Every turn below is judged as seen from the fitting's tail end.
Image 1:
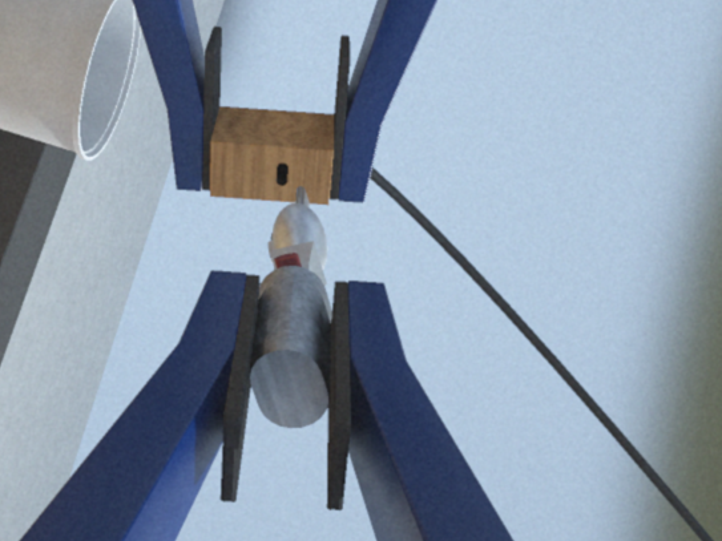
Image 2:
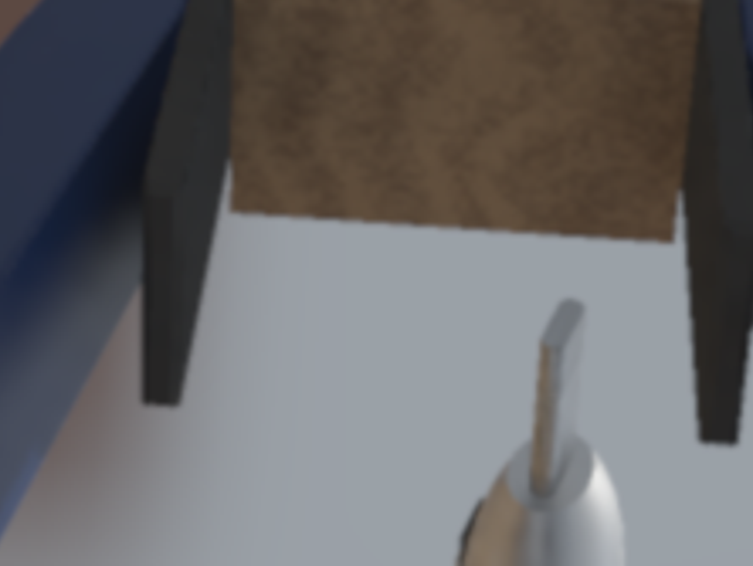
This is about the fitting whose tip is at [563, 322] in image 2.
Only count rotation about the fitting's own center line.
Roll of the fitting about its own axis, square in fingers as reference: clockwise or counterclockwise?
Counterclockwise
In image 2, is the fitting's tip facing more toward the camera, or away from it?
Toward
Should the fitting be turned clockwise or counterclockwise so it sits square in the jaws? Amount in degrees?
Clockwise, 19°
